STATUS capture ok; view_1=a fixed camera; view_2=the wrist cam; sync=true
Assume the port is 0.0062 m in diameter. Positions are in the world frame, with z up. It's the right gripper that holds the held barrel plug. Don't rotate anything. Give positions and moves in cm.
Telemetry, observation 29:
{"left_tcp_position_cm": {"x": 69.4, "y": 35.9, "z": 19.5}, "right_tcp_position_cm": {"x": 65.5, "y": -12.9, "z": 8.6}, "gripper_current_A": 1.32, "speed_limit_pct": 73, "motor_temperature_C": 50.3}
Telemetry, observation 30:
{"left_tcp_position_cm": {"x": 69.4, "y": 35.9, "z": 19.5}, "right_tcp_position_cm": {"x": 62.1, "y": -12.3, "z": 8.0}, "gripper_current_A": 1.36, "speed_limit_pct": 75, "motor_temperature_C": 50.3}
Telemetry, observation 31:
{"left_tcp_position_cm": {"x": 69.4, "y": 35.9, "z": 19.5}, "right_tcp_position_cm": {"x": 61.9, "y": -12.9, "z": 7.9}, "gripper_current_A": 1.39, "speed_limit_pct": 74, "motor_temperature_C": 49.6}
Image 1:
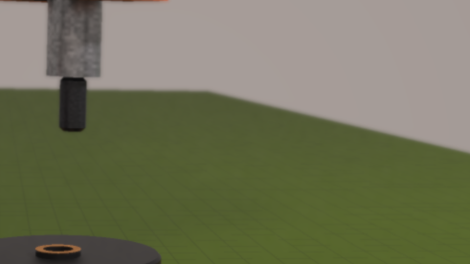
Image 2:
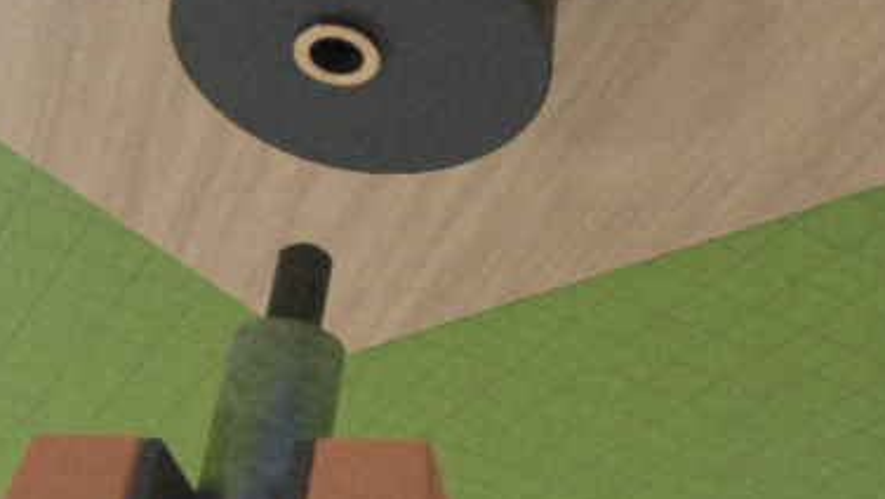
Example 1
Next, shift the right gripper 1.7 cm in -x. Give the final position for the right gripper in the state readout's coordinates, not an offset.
{"x": 60.2, "y": -12.9, "z": 7.9}
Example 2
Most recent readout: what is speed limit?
74%
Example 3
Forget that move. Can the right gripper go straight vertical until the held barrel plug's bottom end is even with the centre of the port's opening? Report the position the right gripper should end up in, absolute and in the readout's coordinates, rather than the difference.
{"x": 61.9, "y": -12.9, "z": 5.5}
